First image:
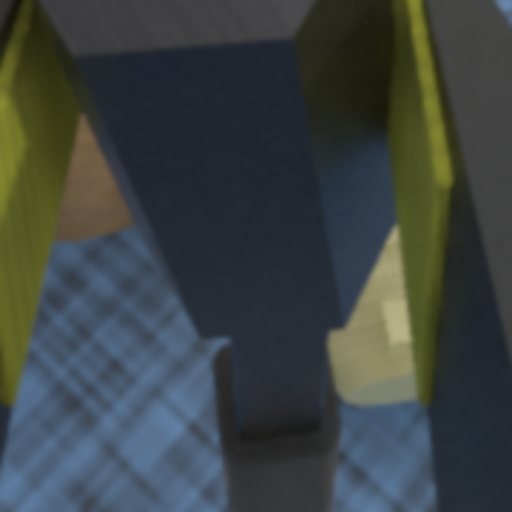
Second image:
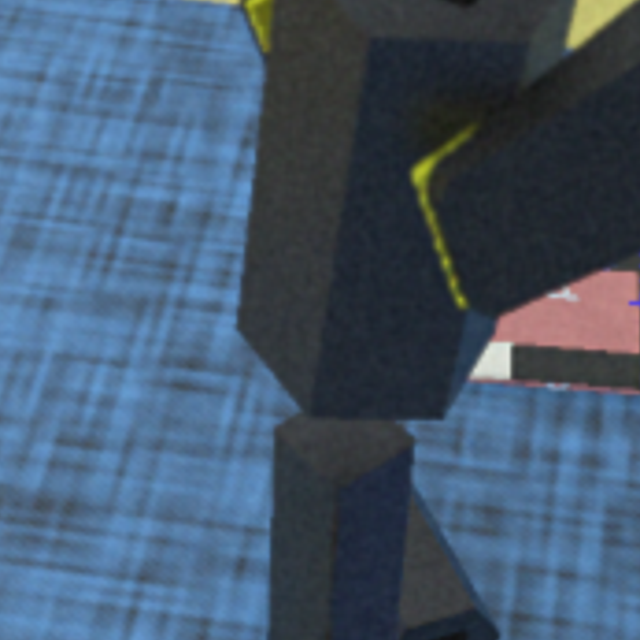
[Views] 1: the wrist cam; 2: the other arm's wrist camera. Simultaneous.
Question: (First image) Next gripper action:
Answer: Swing the grasped hex adapter's top 6 deg right, pivoting on its lower end. Roll it 24 deg clockwise, as seen from its top. Shift the grasped hex adapter 1.4 mm to the far side. Then slide it straight on.
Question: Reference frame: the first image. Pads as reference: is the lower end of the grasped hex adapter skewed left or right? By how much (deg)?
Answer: right, 6 deg
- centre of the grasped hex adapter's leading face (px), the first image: (269,217)
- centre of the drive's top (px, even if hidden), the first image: (274,262)
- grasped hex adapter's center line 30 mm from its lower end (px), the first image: (218,18)
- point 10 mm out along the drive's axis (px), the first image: (273,213)
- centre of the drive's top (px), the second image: (344,434)
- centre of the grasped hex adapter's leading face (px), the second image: (366,333)
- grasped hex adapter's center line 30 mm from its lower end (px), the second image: (413,74)
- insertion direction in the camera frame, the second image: [-0.06, 0.71, 0.70]
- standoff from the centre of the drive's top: 12.3 mm
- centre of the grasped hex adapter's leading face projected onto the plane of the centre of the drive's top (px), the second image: (359,431)
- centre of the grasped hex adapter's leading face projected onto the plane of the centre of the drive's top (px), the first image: (270,276)
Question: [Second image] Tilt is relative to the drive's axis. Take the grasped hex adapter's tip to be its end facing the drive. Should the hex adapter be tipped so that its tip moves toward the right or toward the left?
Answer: Its tip should move toward the right.
